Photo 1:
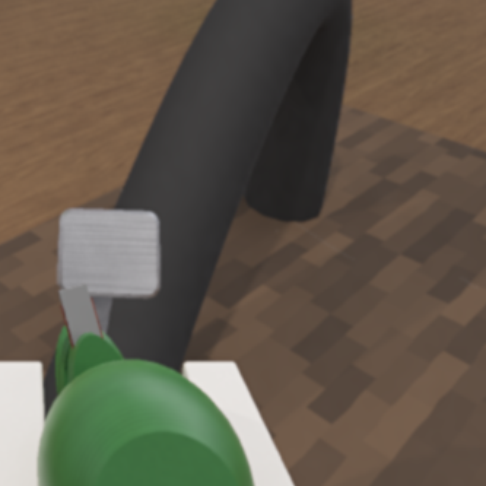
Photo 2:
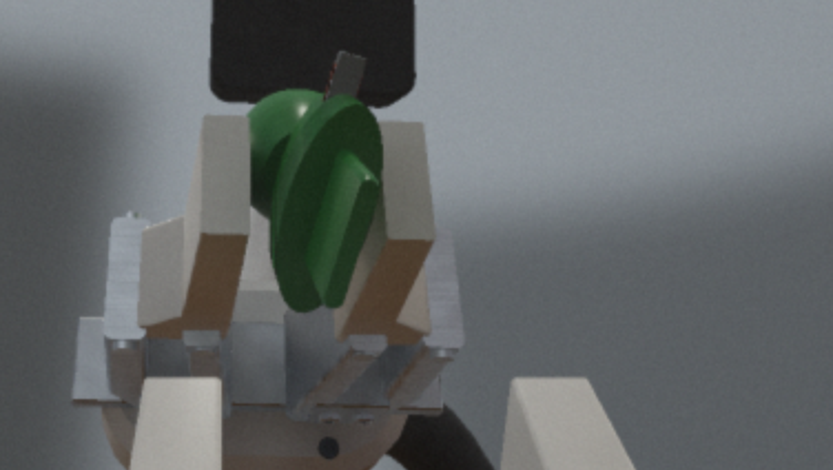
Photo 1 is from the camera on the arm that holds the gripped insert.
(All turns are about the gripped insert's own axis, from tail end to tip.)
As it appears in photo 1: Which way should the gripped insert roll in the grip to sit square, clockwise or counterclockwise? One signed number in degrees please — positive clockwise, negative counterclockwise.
15
